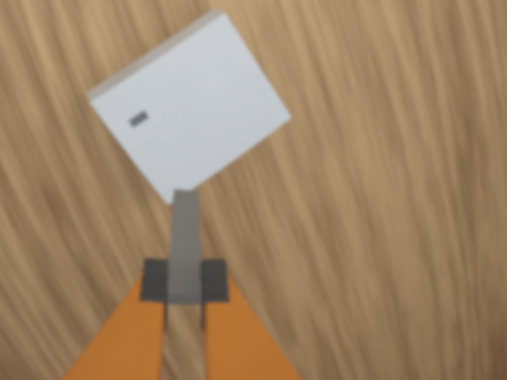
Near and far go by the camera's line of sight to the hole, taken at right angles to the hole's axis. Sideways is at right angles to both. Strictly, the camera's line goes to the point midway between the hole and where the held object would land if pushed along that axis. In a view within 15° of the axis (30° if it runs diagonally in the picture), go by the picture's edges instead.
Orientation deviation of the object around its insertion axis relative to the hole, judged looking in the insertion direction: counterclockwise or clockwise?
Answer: clockwise
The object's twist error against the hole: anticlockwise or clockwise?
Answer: The twist error is clockwise.
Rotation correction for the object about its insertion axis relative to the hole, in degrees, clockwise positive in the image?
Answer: -32
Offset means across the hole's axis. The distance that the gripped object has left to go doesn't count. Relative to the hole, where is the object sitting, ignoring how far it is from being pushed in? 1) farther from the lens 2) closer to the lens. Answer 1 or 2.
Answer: 1
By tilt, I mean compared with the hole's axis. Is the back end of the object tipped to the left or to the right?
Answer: left
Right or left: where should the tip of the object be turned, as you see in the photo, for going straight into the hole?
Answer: left
